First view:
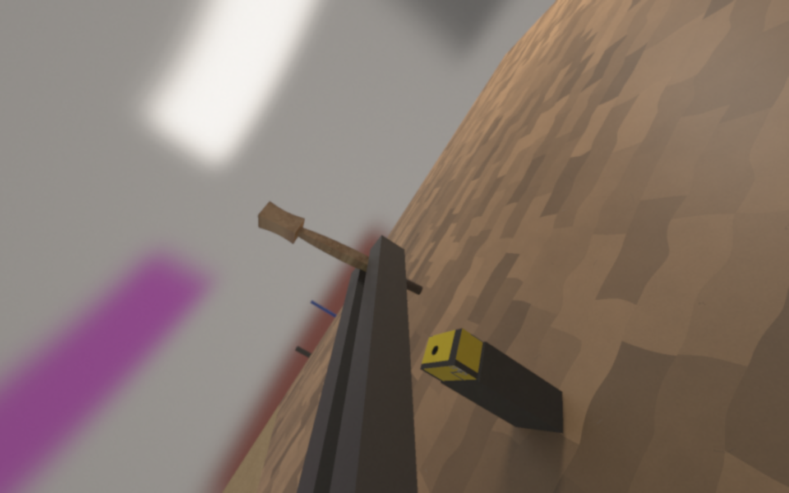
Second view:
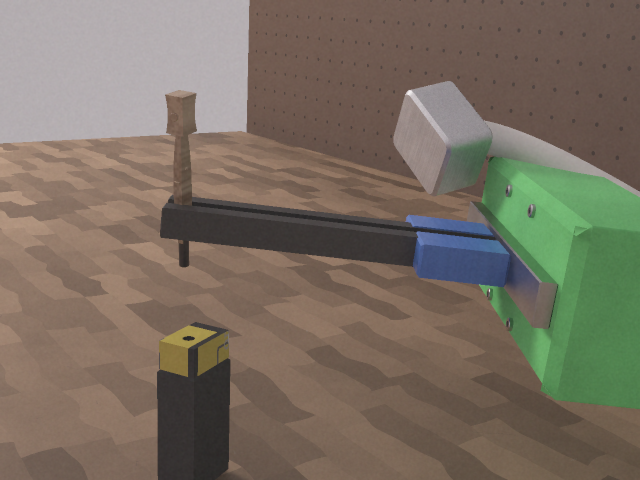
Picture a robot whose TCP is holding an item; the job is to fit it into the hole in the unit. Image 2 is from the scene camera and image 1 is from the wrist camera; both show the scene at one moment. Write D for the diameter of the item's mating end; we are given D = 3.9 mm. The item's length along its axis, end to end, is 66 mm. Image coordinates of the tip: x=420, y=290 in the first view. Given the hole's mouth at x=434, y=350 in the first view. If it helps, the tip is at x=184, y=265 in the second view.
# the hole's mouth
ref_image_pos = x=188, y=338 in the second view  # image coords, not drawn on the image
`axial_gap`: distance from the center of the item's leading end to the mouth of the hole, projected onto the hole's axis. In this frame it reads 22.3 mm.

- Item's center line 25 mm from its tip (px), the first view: x=364, y=263
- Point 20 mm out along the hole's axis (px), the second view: x=188, y=286
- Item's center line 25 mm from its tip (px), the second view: x=183, y=203
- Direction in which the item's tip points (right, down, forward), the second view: [-0.05, 0.92, 0.40]
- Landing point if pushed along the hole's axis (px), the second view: x=184, y=320
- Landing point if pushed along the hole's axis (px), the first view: x=462, y=318

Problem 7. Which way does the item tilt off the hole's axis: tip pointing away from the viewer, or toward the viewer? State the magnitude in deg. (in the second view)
8 degrees away

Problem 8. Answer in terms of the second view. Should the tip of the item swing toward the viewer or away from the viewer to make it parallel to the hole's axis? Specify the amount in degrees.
8 degrees toward

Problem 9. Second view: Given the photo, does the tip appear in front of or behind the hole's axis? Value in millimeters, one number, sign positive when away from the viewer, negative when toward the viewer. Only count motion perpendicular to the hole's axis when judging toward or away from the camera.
19

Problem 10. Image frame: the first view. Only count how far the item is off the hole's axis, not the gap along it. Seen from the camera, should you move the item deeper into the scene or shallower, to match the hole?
Deeper
